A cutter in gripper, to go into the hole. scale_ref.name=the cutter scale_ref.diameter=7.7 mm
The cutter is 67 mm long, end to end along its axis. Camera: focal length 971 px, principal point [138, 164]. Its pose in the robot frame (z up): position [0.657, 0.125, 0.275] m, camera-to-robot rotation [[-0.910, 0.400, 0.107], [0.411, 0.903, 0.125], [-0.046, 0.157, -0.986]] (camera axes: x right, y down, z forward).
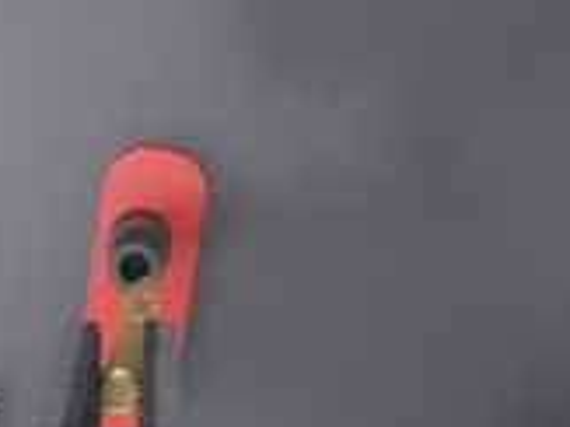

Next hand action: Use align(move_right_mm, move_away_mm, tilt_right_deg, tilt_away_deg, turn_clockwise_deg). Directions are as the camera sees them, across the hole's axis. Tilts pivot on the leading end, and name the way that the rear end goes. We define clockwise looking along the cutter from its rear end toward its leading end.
align(-3.7, -1.8, 2, 2, 0)

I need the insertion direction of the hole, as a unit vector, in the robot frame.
[0.00, 0.00, -1.00]

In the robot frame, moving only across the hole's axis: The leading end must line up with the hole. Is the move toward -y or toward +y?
-y

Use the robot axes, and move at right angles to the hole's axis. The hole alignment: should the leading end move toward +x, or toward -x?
+x

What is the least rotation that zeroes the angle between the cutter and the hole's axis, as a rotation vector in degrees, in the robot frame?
[-2, -1, 0]
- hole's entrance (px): [134, 268]
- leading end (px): [146, 291]
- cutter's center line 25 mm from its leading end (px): [138, 321]
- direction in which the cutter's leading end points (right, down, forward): [0.08, -0.13, 0.99]
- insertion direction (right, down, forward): [0.05, -0.16, 0.99]
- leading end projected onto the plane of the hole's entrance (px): [148, 278]
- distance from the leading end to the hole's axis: 4.1 mm
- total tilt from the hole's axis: 3°
